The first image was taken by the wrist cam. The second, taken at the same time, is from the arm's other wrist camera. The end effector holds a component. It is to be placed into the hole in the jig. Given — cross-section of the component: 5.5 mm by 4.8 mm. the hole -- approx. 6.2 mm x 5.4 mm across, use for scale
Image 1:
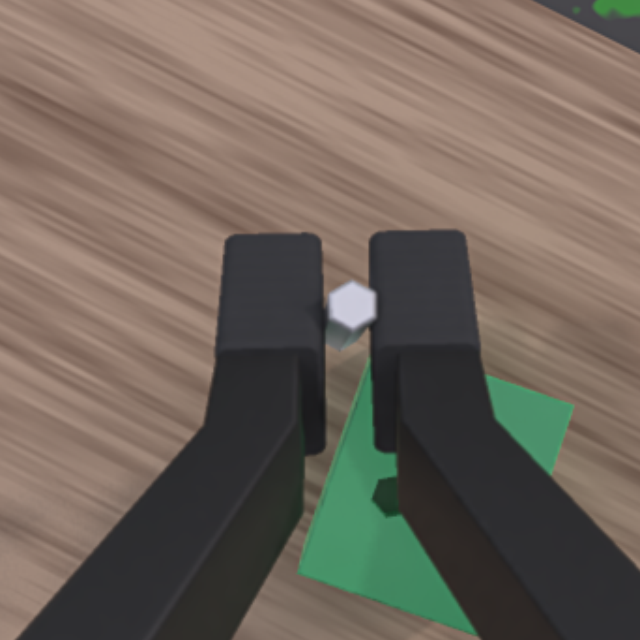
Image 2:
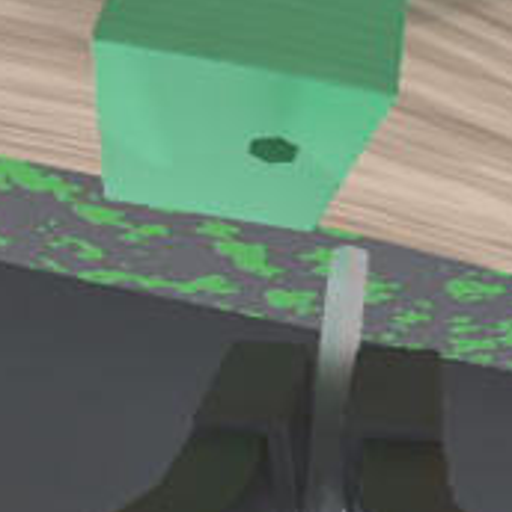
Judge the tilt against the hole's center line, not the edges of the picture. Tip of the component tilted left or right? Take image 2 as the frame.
Right
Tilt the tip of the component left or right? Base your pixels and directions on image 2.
Left
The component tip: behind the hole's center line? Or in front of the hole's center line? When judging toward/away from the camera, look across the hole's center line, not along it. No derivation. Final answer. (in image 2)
Behind
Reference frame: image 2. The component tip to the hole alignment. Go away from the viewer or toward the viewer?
Toward
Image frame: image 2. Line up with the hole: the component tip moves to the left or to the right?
Left
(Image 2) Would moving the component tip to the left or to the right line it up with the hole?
Left
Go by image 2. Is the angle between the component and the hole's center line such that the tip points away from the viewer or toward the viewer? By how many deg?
Toward, 2°
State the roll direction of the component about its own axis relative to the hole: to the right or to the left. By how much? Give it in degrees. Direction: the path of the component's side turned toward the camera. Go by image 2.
Left, 20°
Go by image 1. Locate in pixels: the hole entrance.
(393, 496)
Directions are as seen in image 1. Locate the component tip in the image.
(339, 331)
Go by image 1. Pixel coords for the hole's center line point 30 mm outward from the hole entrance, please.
(404, 522)
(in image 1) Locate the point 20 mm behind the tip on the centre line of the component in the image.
(345, 319)
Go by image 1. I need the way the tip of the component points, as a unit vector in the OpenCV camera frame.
[-0.05, 0.09, 0.99]
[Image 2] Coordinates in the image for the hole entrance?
(273, 150)
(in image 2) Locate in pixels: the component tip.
(350, 251)
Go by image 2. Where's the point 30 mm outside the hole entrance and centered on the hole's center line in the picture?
(239, 430)
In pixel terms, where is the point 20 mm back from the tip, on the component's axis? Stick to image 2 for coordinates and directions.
(334, 396)
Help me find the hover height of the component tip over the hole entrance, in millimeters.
2 mm
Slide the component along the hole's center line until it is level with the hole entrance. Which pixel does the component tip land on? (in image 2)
(352, 236)
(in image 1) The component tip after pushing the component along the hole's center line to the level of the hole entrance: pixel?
(339, 332)
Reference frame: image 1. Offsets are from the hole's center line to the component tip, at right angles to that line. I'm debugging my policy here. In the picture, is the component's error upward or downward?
Upward
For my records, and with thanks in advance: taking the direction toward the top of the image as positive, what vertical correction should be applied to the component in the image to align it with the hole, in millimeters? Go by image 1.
-23 mm
